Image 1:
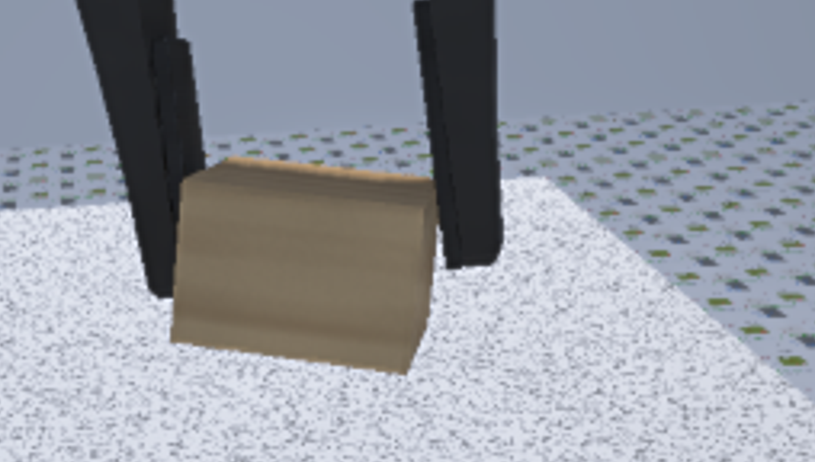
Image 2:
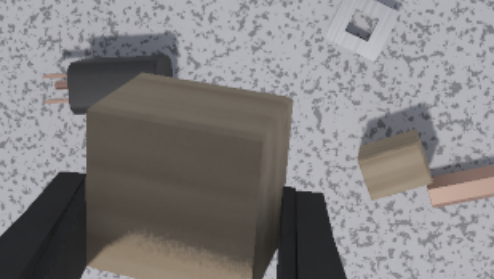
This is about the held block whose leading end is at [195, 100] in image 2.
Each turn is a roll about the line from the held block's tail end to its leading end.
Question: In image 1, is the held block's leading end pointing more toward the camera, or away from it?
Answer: toward
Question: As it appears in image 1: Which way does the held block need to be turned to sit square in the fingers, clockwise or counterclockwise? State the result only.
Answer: counterclockwise
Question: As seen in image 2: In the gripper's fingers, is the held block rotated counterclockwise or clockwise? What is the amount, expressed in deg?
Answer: 13 deg clockwise
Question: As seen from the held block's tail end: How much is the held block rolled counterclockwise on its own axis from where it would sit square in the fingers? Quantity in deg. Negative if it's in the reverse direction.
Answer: 13
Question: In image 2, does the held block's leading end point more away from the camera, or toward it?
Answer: toward
